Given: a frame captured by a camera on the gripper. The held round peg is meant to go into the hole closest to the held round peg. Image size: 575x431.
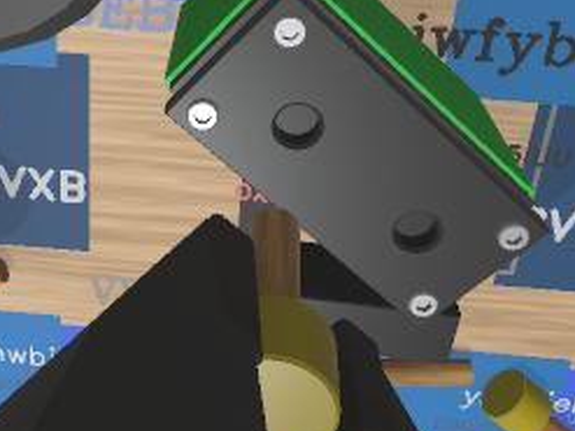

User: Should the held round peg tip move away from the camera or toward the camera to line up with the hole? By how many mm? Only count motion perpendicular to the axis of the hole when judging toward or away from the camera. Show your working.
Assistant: Tip at (275, 228), hole at (297, 126)
Gap along the axis ≈ 32.6 mm
Pushed straight in, it lands at (270, 140)
Its miss has a component of 11.4 px away from the camera
Scale that way ≈ 4.57 px/mm
Offset = 11.4 / 4.57 = 2.5 mm
Final answer: Toward, 2.5 mm
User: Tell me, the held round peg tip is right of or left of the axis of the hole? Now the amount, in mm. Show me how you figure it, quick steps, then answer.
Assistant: Tip at (275, 228), hole at (297, 126)
Gap along the axis ≈ 32.6 mm
Pushed straight in, it lands at (270, 140)
Its miss has a component of 28.0 px left
Scale that way ≈ 5.12 px/mm
Offset = 28.0 / 5.12 = 5.5 mm
Final answer: Left, 5.5 mm
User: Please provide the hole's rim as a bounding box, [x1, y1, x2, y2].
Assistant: [275, 106, 319, 146]
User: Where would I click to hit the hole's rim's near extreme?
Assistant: (296, 106)
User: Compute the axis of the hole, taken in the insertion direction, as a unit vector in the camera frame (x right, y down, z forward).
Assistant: [0.08, -0.43, 0.90]
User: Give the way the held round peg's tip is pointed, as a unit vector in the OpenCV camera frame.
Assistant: [0.12, -0.43, 0.90]
